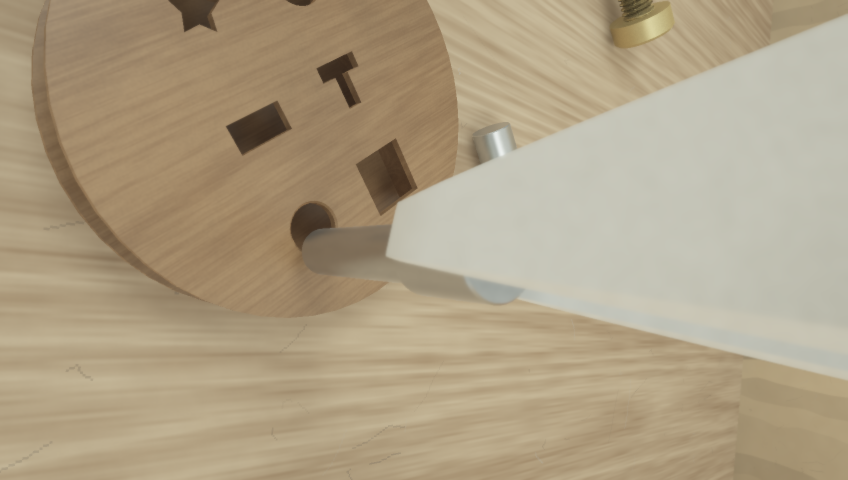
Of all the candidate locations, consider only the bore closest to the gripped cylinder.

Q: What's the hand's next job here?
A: Tilt the gripped cylinder's rear end 8 degrees farther from the camera, pivoting on its tip. Move the gripped cylinder 8 mm up in the image. Then push it straight in.
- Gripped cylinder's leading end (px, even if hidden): (321, 251)
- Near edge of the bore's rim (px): (291, 226)
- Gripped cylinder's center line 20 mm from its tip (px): (348, 252)

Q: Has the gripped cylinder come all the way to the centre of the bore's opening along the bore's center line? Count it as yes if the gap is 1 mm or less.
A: No
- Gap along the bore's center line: 7 mm
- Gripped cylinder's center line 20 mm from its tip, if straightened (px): (355, 254)
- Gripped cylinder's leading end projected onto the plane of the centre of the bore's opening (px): (311, 250)
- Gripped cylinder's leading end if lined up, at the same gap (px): (324, 228)
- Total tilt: 8 degrees
